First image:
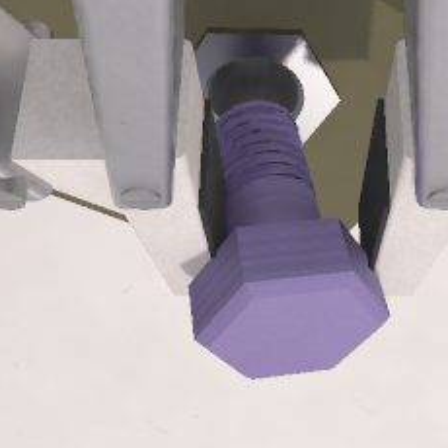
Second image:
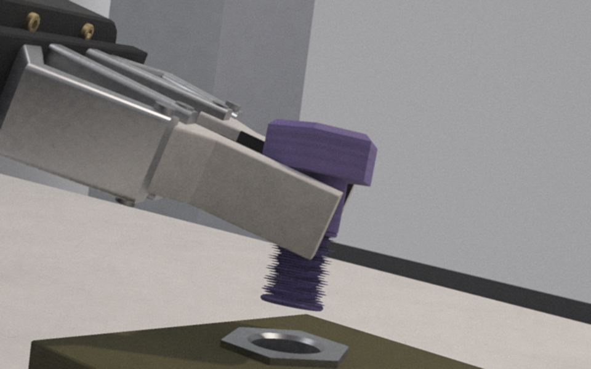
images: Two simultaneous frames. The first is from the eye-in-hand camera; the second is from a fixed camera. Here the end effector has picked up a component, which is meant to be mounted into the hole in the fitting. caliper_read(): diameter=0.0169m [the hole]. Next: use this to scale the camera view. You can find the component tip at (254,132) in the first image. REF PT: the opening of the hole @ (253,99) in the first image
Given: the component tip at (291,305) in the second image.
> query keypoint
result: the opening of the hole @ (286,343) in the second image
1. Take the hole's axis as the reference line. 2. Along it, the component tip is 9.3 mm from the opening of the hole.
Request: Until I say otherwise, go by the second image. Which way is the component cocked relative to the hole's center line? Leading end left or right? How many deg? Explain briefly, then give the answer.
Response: Leading end at (291,305)
30 mm back along its center line: (315,182)
If it were straight, that would be at (307,181)
The difference has a component of 7.7 px right
At about 4.18 px/mm, that's 7.7 / 4.18 = 1.8 mm
Its tail end leans asin(1.8 / 30) = 3° that way, so its leading end points left
Final answer: 3° left
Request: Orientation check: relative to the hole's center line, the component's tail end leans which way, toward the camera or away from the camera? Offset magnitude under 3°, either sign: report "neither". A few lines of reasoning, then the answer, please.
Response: If it were straight, the component would be seen about 79° from end-on
It's seen about 86° from end-on
Its tail end leans 86 - 79 = 7° away from the camera, so its leading end points toward the camera
Final answer: away
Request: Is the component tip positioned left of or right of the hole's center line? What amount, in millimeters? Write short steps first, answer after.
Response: Leading end at (291,305), hole at (286,343)
Gap along the axis ≈ 9.3 mm
Pushed straight in, it lands at (286,343)
Its miss has a component of 0.0 px left
Scale that way ≈ 4.17 px/mm
Offset = 0.0 / 4.17 = 0.0 mm
Final answer: 0.0 mm
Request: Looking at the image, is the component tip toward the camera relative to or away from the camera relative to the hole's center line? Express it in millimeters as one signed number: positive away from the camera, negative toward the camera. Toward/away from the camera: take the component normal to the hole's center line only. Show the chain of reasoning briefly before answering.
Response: The second image: leading end at (291,305), hole at (286,343)
The first image: leading end at (254,132), hole at (253,99)
Let g be the gap along the axis, d the offset away from the second image's camera, and s the offset to the right in the second image
s ≈ 0.0 mm
In the second image it looks 9.0 mm out along the axis: 0.97 g + 0.23 d = 9.0
In the first image it looks -0.1 mm across the axis (right is positive): 0.99 d + 0.16 s = -0.1
Solving: g = 9.3 mm, d = -0.1 mm
Final answer: -0.1
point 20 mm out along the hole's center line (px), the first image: (255,173)
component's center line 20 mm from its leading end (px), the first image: (271,216)
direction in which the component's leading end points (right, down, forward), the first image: [-0.17, -0.77, 0.62]
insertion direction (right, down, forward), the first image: [-0.05, -0.75, 0.66]
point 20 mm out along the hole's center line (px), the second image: (297,261)
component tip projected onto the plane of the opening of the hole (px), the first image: (253,99)
